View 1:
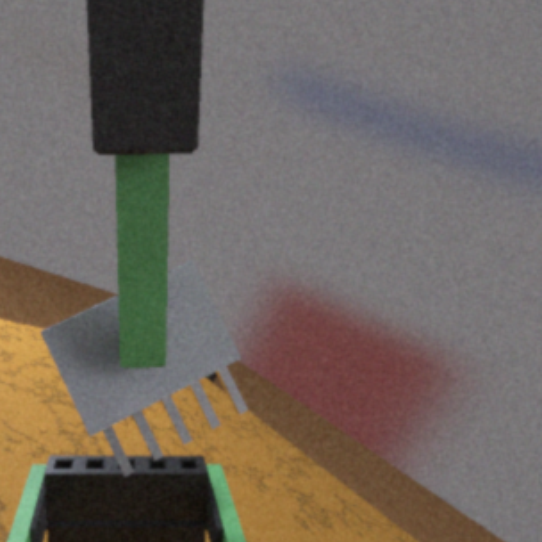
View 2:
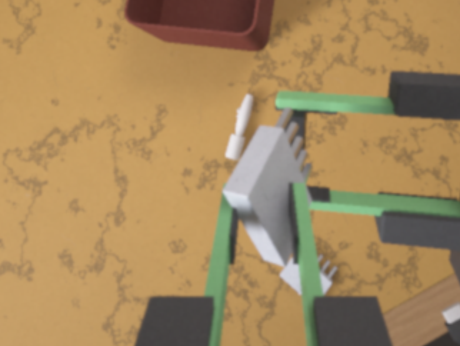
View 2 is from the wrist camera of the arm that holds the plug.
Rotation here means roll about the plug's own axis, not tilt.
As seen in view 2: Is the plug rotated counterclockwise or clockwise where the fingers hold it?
Counterclockwise

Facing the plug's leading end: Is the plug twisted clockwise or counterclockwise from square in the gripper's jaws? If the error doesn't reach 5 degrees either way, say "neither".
Clockwise
